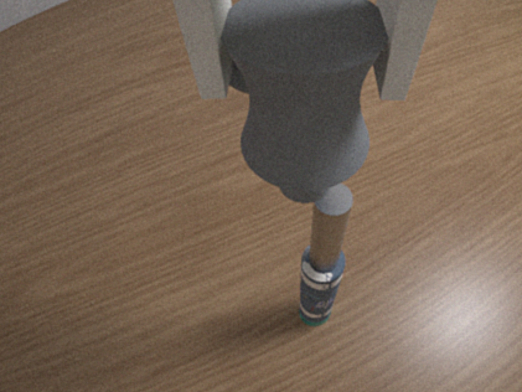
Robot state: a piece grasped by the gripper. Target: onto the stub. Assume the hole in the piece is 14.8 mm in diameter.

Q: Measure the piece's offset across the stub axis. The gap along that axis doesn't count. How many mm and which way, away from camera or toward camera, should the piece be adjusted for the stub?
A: 2.0 mm toward the camera.

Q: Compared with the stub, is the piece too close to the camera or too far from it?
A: Too far

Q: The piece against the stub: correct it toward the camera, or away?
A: toward the camera

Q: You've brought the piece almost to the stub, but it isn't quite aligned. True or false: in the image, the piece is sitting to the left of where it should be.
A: True

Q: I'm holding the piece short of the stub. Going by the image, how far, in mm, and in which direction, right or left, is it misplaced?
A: 10.3 mm, left
